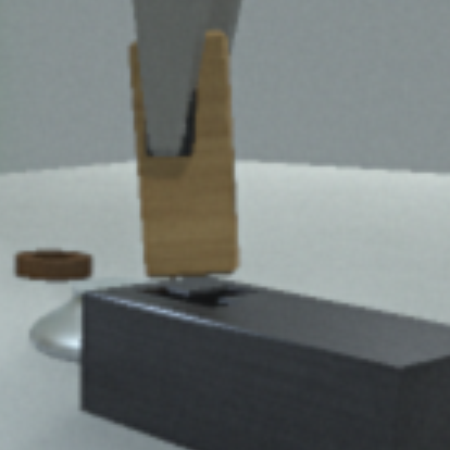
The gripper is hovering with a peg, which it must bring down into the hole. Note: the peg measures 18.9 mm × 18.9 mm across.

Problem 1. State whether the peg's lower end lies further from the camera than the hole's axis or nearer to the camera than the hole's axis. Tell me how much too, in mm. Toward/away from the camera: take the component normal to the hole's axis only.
Can't tell exactly from this view: probably between 11 mm nearer and 5 mm further. A closer look or another angle would help.
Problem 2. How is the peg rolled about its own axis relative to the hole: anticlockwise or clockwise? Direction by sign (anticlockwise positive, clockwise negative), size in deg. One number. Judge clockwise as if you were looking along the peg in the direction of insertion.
34
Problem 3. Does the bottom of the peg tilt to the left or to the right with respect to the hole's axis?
right
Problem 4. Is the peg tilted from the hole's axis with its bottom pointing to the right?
yes
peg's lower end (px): (198, 272)
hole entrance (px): (209, 293)
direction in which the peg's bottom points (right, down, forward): [0.09, 0.96, 0.27]
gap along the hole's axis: 4 mm
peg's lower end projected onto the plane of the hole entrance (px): (197, 291)
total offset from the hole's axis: 3 mm
